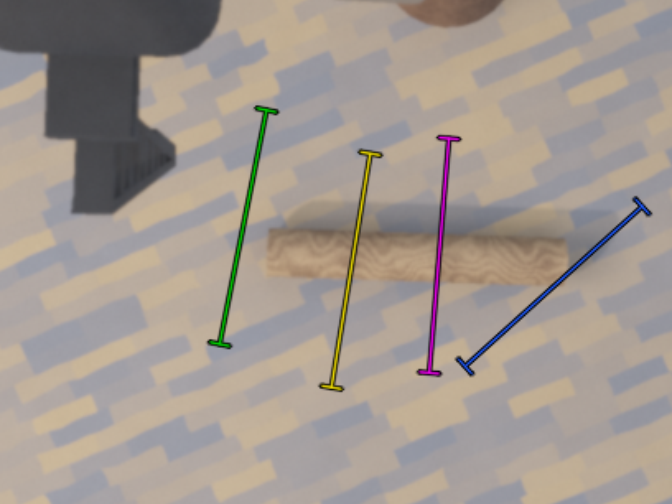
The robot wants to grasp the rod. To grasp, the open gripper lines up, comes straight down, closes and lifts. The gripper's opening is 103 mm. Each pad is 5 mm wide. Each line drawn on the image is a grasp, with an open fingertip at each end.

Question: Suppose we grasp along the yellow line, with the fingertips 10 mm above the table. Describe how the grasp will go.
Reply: It's held firmly, and lifts cleanly.
